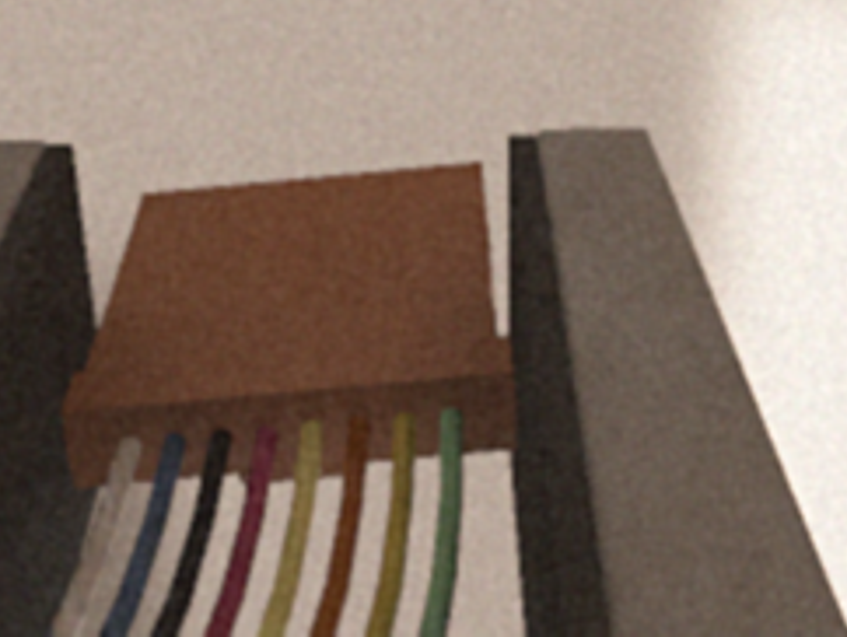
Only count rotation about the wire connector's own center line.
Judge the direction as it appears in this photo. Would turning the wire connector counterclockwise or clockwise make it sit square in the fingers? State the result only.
Clockwise
